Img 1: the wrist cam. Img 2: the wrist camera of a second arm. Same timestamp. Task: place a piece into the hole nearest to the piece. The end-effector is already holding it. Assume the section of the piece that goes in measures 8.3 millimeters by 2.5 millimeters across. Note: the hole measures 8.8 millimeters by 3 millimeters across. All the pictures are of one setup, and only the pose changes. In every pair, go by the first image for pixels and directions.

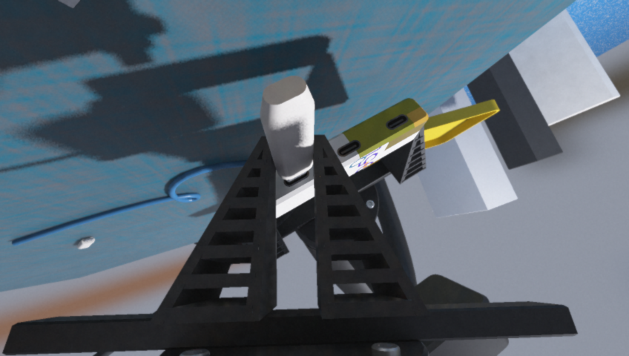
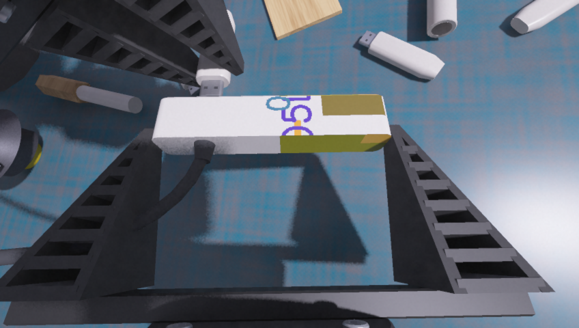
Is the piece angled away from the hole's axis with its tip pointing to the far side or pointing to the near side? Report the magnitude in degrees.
0°

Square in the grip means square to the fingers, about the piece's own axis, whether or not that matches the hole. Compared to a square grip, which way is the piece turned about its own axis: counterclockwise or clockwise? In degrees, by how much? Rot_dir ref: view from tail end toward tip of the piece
counterclockwise, 29°
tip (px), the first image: (296, 174)
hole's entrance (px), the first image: (296, 177)

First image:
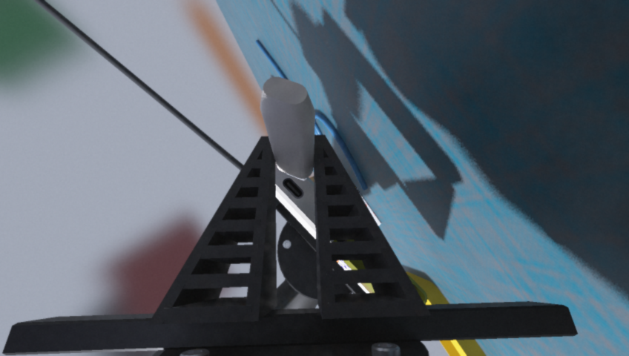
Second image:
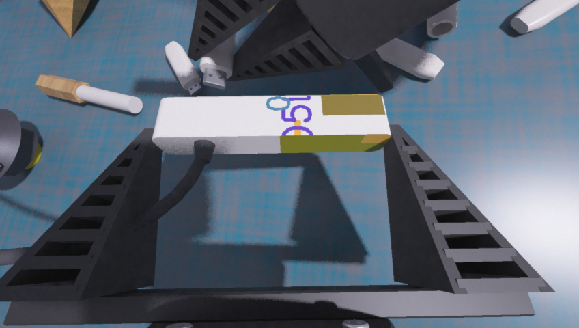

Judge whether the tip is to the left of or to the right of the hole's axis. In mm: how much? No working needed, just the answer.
right, 1.8 mm

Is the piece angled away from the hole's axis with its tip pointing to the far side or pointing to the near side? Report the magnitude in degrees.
0°

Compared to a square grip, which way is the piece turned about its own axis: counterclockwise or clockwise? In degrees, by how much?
clockwise, 25°
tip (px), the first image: (296, 174)
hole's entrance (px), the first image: (293, 188)

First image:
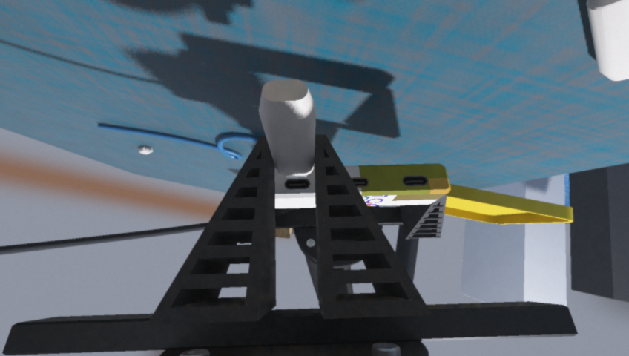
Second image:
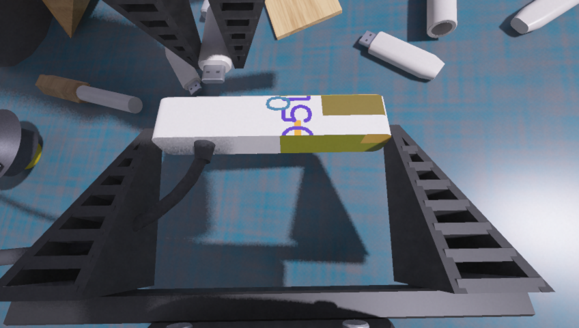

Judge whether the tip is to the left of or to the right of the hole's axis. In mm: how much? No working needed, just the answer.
0.0 mm

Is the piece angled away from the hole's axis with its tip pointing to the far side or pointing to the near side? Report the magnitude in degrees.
0°

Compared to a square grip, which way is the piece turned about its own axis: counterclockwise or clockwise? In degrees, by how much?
0°
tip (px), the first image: (296, 174)
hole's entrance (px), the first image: (297, 184)

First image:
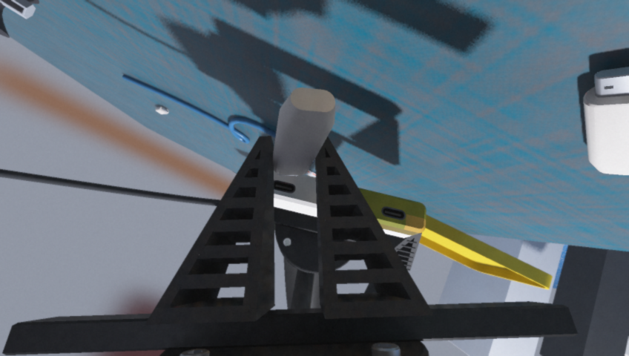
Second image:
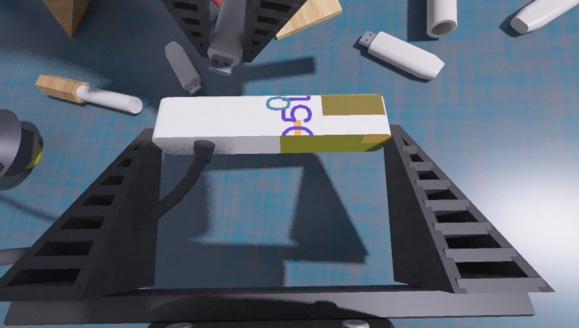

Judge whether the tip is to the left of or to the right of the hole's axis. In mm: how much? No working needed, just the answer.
right, 1.9 mm

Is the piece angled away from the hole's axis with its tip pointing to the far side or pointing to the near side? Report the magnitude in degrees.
far side, 2°

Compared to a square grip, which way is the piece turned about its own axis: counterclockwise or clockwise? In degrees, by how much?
0°
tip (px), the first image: (288, 172)
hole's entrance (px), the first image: (283, 186)
